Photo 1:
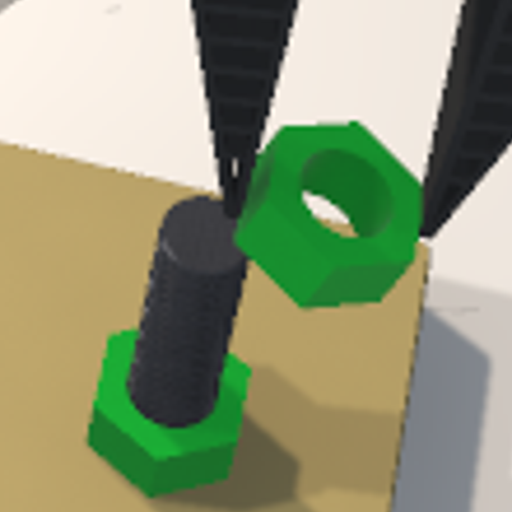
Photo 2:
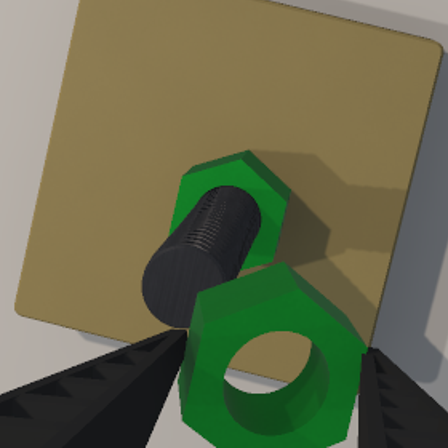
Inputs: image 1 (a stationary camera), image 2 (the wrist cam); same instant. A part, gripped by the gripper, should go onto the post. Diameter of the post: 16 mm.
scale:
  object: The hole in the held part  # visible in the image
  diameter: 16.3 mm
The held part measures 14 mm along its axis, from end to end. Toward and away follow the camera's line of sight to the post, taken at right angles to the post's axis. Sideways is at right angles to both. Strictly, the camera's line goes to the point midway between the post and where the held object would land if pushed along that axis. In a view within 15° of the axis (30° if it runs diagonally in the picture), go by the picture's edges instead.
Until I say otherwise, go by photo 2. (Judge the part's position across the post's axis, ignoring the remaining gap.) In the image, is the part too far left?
No
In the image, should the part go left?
Yes
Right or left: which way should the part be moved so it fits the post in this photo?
left
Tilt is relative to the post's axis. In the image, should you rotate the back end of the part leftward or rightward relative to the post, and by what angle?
Leftward, 14°
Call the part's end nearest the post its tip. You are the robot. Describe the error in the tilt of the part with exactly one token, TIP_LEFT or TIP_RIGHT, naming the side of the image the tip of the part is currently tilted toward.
TIP_LEFT
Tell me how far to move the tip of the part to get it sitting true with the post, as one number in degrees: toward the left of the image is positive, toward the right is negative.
-14°
